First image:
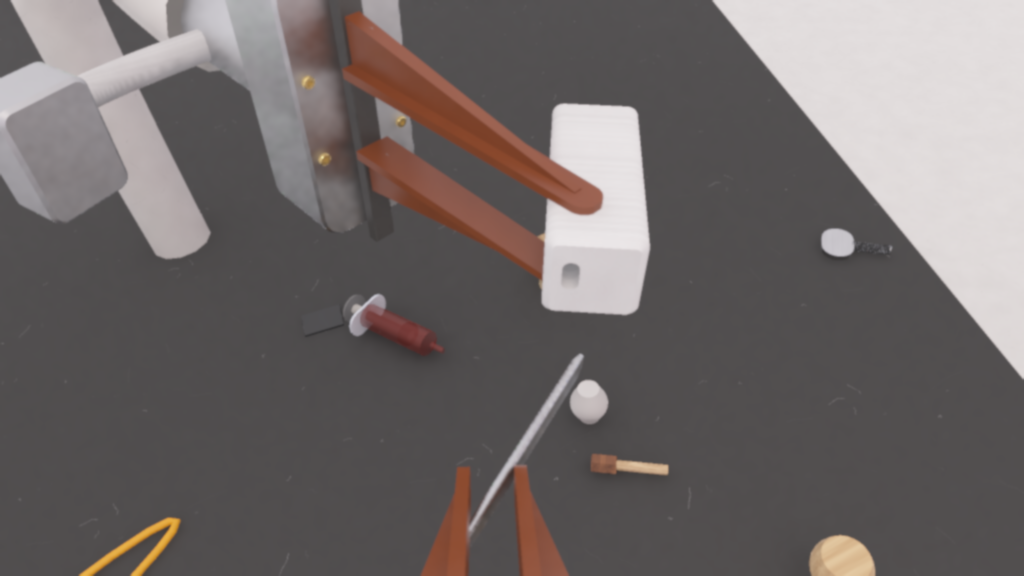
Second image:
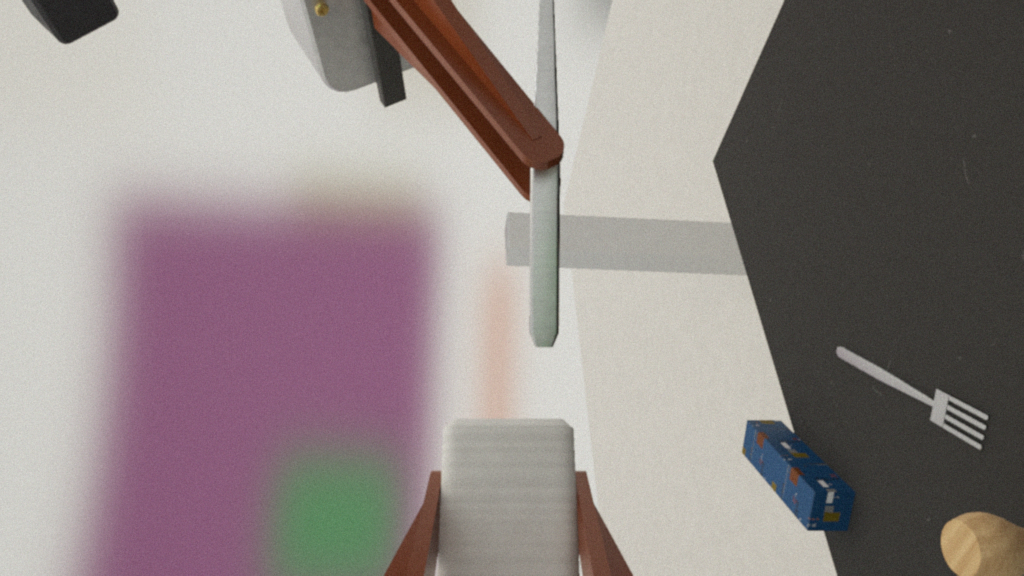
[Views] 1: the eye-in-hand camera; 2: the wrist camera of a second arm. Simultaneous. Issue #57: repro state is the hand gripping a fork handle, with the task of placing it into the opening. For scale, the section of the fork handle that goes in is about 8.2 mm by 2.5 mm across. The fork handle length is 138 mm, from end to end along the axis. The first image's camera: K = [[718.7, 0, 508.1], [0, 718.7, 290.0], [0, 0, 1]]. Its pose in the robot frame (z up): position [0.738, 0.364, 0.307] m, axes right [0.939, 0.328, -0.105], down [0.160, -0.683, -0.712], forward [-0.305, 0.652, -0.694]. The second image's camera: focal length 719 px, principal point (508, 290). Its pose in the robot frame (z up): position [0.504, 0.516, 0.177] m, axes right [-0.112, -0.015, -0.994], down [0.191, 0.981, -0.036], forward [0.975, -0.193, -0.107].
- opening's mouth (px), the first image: (570, 276)
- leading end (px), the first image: (580, 359)
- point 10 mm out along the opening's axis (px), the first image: (570, 300)
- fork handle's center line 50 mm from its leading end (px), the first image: (493, 497)
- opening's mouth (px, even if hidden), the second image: (502, 424)
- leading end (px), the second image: (544, 347)
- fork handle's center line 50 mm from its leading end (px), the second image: (545, 164)
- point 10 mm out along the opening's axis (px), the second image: (502, 387)
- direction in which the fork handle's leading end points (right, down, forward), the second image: [-0.01, 1.00, -0.01]
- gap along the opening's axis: 23 mm
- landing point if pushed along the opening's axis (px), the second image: (545, 429)
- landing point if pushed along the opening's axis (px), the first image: (581, 302)
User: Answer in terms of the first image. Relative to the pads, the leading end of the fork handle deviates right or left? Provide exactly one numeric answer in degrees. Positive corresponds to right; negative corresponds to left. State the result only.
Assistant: 31
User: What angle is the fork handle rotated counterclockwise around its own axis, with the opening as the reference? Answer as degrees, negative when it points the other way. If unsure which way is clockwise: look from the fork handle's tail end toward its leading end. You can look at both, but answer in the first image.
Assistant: 0
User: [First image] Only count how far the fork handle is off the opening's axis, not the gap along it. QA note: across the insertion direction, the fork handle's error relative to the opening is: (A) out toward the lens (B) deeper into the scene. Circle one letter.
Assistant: B
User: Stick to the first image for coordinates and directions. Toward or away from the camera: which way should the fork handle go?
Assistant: Toward the camera
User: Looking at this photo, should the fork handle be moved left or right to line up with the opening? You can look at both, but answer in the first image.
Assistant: It should be moved left.
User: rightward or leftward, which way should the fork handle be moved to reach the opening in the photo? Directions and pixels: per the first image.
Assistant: leftward
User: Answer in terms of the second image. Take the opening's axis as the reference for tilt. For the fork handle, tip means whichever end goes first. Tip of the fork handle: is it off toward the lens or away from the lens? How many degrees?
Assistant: Away from the lens, 25°
